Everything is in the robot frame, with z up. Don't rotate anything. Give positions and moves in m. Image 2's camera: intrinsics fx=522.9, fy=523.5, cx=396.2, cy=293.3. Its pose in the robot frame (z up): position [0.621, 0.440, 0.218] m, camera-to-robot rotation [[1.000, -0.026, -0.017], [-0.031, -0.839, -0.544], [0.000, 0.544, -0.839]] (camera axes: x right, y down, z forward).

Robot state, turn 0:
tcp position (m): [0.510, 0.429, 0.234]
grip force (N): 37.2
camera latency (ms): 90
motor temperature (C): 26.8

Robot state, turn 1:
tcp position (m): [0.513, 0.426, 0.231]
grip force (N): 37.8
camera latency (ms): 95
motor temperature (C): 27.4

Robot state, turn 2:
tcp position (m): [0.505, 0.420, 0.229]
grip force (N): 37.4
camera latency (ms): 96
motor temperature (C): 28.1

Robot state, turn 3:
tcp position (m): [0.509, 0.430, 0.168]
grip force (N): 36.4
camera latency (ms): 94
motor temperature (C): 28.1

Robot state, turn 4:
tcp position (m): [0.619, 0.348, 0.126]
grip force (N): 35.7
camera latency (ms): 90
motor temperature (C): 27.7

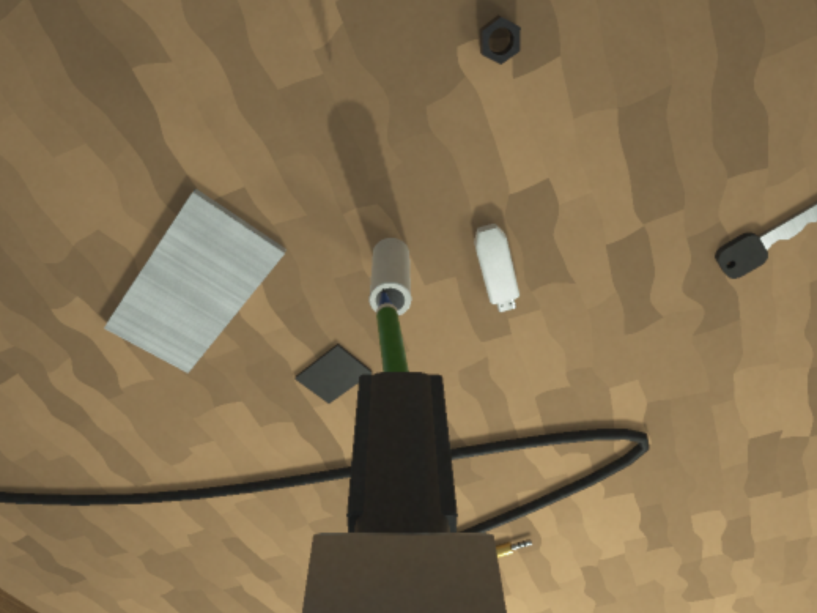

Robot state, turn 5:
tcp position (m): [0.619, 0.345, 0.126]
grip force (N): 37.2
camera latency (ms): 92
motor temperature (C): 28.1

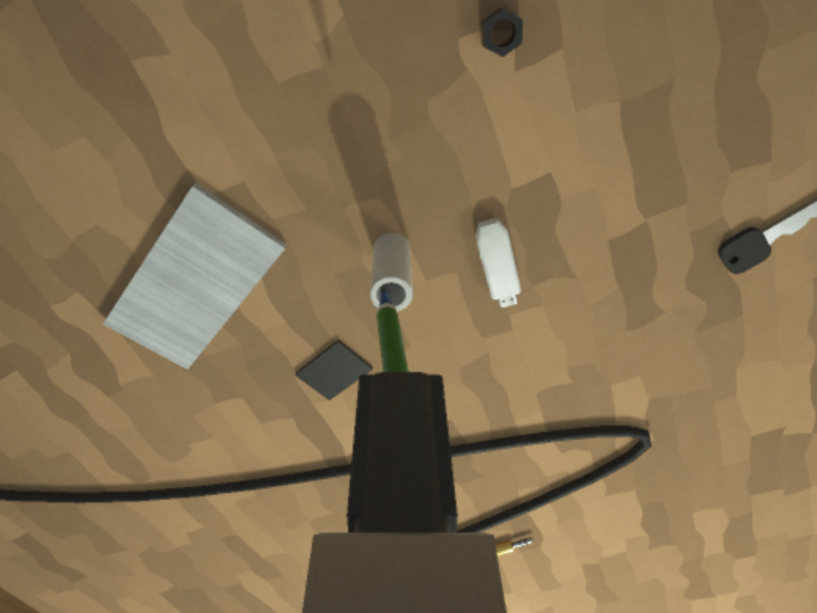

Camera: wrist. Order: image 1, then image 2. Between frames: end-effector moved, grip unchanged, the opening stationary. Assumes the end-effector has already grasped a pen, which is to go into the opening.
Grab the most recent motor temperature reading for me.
28.1 C
